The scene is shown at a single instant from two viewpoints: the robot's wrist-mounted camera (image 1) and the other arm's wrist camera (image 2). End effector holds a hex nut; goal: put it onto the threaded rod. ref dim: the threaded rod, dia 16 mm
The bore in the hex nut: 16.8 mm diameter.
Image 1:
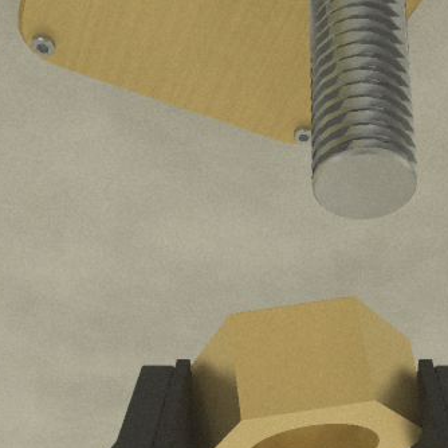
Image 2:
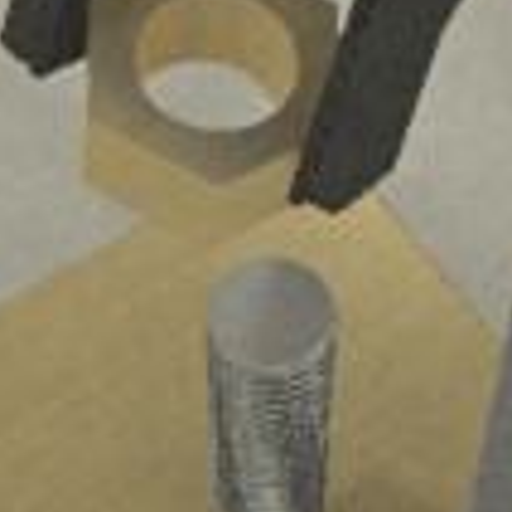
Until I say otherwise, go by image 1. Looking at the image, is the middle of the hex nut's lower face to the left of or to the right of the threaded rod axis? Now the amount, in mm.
left, 10 mm

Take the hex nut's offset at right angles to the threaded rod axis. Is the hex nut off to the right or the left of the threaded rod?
It's off to the left.

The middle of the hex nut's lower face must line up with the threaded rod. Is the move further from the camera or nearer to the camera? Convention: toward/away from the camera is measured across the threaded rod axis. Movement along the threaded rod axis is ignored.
further

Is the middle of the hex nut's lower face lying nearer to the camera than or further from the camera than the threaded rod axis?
nearer

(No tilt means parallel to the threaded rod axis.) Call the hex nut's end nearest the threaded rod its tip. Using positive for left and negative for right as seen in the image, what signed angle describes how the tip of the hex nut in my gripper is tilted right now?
8°

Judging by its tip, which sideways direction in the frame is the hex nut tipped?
Left

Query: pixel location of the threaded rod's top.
(364, 188)

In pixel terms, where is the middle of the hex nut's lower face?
(297, 354)

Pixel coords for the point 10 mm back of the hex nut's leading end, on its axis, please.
(308, 424)

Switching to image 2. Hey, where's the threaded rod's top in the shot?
(271, 311)

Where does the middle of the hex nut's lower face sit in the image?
(203, 127)

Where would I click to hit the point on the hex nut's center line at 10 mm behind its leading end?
(213, 77)

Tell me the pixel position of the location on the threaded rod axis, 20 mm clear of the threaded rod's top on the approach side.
(272, 220)

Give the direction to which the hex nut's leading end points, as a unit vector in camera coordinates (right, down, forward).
[-0.19, 0.55, 0.81]

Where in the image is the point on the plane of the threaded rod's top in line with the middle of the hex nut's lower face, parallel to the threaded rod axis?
(209, 262)

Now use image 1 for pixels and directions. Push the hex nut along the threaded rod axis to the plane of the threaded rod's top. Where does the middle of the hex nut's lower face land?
(297, 180)

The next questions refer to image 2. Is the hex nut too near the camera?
No

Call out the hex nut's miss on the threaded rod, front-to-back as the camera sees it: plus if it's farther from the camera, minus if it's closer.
+7 mm
